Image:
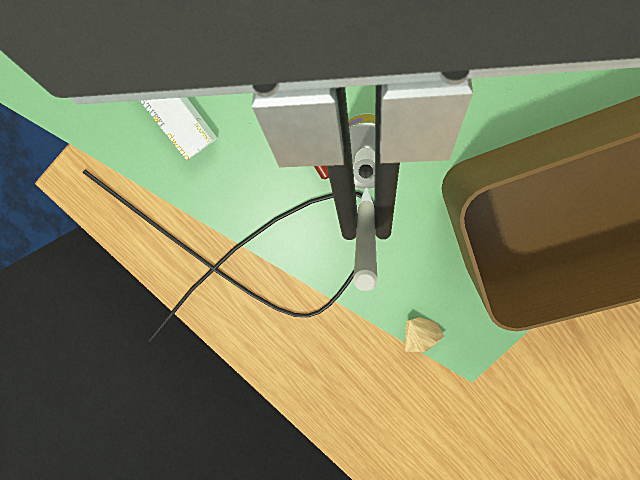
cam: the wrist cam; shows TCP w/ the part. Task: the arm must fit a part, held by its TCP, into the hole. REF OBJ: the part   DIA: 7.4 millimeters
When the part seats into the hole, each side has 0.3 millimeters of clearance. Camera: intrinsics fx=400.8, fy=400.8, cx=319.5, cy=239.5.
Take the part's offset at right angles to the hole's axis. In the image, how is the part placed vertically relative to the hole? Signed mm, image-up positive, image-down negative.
-8 mm
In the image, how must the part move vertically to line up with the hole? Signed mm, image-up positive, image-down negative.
+8 mm
